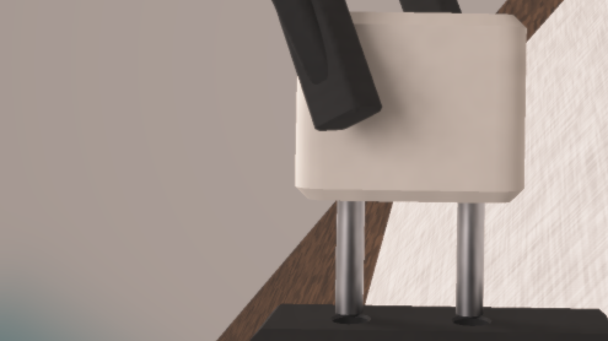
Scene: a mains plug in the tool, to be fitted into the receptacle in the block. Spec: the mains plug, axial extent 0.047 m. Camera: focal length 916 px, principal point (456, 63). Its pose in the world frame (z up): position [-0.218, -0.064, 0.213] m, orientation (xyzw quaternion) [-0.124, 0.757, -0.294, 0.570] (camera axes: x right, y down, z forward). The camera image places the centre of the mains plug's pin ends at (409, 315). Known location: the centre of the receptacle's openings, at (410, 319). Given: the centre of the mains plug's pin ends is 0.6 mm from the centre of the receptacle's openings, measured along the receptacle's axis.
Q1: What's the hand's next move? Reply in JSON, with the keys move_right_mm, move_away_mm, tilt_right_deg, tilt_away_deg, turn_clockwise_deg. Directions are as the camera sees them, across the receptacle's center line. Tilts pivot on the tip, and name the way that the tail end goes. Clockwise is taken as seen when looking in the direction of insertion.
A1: {"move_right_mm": 0.3, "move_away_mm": -0.4, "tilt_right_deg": 0, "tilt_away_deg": 0, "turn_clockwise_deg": 0}

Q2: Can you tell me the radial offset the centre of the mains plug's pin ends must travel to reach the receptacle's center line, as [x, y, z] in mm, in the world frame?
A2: [-0.4, 0.0, -0.2]

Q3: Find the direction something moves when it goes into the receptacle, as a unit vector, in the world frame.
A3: [0.13, 0.81, -0.57]

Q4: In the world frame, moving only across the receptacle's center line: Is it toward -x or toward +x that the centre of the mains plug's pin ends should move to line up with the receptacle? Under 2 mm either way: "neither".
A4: neither

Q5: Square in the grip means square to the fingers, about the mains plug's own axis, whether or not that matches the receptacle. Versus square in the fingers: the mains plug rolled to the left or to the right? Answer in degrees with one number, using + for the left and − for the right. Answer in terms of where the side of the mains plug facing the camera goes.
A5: -30

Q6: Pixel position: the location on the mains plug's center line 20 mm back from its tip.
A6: (411, 188)

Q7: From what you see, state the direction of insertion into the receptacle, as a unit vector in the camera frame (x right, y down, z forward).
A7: [-0.02, 1.00, -0.02]

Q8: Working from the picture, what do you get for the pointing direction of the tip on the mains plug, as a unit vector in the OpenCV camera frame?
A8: [-0.02, 1.00, -0.02]

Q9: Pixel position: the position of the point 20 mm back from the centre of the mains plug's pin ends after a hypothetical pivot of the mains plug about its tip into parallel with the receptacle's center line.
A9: (411, 188)

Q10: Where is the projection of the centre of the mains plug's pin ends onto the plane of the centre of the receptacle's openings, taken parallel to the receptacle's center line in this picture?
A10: (409, 319)

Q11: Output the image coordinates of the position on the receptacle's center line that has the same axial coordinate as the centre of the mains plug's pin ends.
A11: (410, 316)
